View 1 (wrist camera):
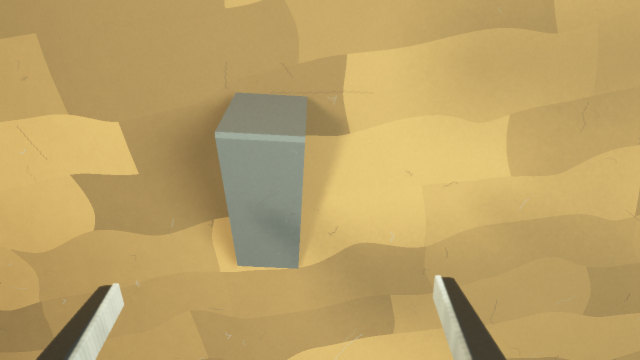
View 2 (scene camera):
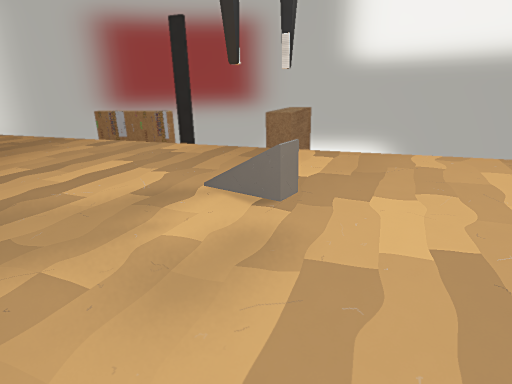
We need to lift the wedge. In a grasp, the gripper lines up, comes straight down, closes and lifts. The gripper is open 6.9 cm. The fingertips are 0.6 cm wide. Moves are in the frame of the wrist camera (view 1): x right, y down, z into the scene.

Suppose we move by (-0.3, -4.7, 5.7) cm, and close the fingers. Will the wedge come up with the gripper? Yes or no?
No

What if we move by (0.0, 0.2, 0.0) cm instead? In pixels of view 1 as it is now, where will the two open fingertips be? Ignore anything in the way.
(121, 304) and (433, 297)

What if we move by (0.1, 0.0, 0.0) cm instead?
(125, 293) and (436, 286)

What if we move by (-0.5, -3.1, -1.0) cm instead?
(75, 149) and (418, 140)
